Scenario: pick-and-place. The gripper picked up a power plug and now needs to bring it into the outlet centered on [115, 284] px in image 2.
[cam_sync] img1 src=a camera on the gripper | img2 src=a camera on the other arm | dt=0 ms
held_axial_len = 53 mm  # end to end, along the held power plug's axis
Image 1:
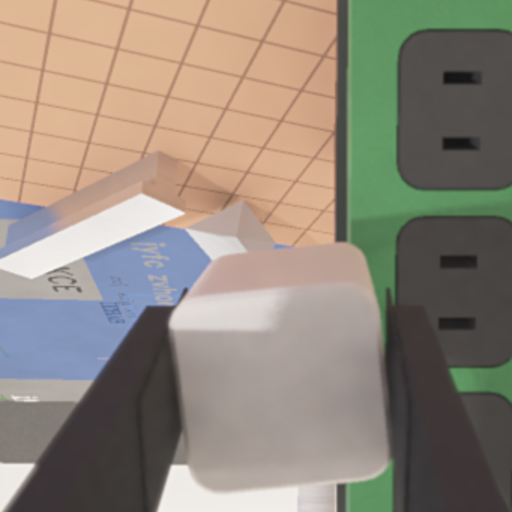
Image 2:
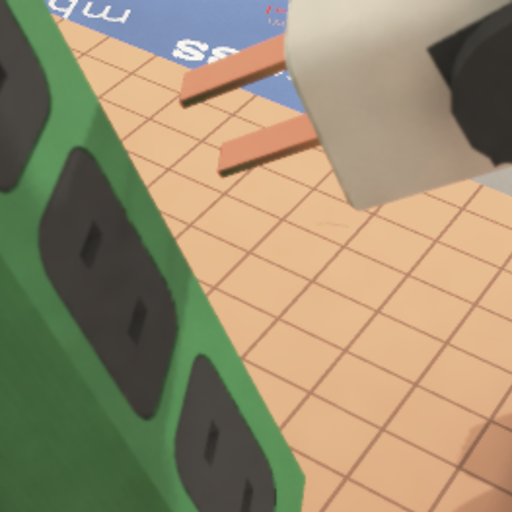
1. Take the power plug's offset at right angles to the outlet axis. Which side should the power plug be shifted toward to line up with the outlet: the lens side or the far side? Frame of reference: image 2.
the lens side

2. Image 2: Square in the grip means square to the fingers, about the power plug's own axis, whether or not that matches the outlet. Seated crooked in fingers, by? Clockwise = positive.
-6.3°

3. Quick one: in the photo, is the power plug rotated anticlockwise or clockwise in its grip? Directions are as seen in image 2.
It's rotated anticlockwise in its grip.

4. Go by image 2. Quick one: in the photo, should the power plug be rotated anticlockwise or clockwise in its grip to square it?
It should be rotated clockwise in its grip.

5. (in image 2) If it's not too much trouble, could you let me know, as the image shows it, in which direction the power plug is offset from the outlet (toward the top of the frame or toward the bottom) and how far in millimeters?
Toward the top of the frame, 15.7 mm

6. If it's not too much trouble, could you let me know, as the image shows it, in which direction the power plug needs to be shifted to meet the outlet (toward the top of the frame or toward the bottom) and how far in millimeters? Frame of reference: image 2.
Toward the bottom of the frame, 15.7 mm

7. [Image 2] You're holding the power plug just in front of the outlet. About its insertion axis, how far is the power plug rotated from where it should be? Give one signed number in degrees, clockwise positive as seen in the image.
-6.3°
